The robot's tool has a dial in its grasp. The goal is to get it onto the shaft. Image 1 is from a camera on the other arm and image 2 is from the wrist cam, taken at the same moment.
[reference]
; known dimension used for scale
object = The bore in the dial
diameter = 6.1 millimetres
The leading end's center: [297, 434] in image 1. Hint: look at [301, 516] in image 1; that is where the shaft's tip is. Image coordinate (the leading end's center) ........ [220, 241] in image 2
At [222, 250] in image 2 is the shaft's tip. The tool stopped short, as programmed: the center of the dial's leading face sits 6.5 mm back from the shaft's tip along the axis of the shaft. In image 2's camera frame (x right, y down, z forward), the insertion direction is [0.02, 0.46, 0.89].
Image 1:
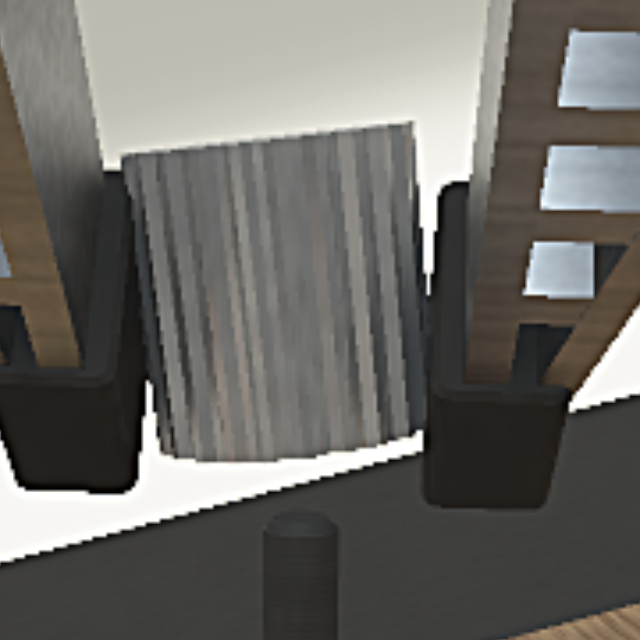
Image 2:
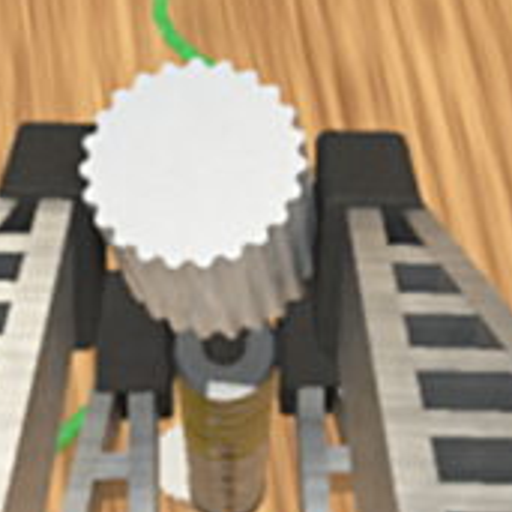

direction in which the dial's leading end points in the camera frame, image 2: [0.13, 0.47, 0.87]
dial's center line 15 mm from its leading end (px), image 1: [275, 222]
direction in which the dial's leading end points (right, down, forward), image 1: [0.11, 0.94, 0.34]
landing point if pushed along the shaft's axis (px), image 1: [297, 520]
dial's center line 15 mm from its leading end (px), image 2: [200, 184]
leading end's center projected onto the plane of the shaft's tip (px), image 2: [220, 262]
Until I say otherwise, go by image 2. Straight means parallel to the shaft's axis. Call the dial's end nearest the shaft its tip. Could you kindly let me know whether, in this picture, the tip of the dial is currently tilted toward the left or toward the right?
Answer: The tip is tilted toward the right.
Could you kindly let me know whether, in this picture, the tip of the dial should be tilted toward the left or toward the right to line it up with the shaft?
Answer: The tip should be tilted toward the left.
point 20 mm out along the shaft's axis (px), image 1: [302, 241]
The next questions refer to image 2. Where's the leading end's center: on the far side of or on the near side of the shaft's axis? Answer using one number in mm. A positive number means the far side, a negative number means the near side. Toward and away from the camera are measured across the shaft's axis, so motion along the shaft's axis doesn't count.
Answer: -1.4
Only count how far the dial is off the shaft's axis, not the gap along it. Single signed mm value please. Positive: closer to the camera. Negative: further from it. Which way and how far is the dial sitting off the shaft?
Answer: 1.4
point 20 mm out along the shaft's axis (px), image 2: [221, 176]
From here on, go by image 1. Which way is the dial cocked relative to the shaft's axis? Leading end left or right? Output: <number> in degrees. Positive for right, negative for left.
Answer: 6
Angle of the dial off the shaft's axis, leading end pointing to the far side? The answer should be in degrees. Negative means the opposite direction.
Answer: -1
